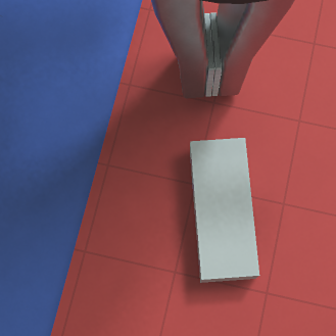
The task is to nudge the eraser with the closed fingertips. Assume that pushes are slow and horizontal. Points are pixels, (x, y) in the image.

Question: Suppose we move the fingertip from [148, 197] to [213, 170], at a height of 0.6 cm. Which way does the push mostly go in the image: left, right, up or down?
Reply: right

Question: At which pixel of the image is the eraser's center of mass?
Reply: [222, 209]

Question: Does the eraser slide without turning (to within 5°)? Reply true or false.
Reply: false
